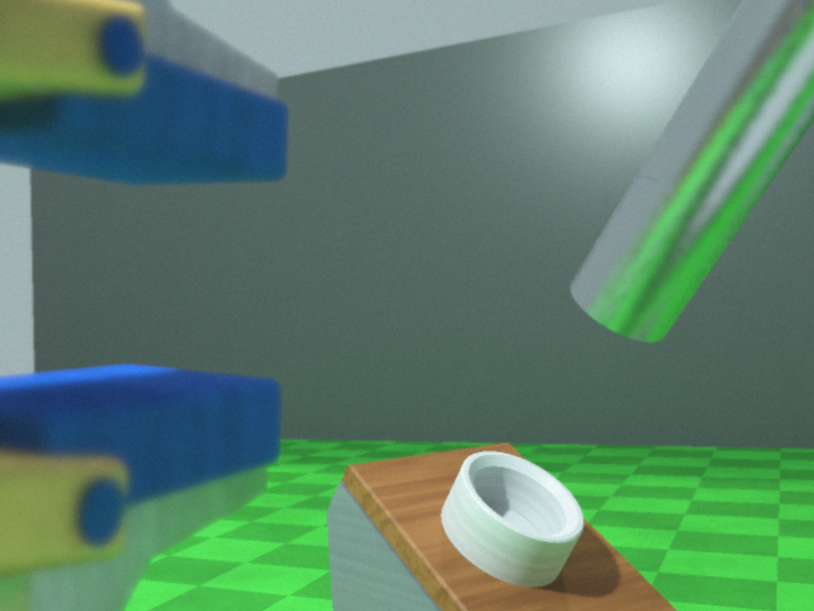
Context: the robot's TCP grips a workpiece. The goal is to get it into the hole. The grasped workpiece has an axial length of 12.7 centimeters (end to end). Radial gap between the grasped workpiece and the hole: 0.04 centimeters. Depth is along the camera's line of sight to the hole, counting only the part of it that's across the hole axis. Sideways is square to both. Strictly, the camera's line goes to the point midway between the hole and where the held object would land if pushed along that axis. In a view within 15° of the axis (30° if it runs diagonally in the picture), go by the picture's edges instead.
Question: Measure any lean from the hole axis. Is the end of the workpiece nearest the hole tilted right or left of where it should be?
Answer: left

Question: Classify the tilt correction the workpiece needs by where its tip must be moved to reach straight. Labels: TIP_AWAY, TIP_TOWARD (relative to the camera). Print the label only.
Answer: TIP_TOWARD

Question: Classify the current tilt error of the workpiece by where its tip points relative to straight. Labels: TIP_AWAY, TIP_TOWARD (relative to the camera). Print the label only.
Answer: TIP_AWAY

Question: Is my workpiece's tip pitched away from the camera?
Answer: Yes.

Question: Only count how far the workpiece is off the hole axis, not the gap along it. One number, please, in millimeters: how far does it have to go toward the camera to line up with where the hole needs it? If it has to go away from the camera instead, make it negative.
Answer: +3 mm
